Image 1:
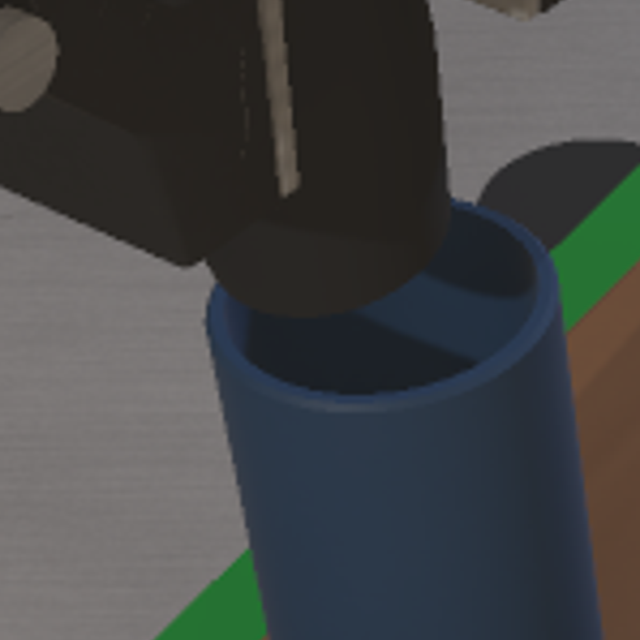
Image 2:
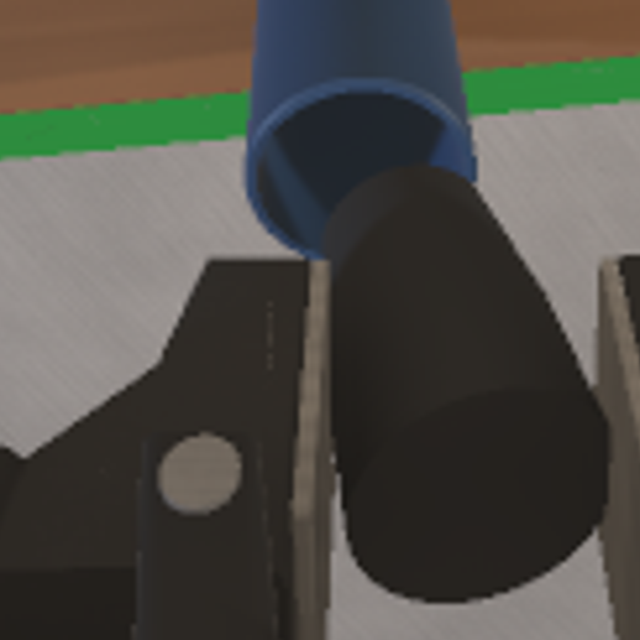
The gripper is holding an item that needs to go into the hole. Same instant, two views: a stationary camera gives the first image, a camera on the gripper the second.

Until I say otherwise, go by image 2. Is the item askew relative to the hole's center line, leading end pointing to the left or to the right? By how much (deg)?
Left, 9 deg
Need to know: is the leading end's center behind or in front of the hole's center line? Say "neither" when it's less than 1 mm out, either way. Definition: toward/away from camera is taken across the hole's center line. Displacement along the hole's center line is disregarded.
neither
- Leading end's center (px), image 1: (328, 227)
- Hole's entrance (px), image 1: (381, 295)
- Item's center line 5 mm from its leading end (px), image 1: (307, 165)
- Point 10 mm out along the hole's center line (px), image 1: (359, 159)
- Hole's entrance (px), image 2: (361, 177)
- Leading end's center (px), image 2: (405, 234)
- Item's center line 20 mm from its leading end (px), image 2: (467, 439)
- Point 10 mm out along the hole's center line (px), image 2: (364, 261)
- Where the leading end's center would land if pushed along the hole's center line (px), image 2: (400, 174)
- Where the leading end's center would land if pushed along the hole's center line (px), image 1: (346, 328)
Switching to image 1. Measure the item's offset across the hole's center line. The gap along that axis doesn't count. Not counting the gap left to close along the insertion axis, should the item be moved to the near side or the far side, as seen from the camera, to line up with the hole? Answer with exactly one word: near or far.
far
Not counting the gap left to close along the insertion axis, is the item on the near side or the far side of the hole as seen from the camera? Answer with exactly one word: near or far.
near
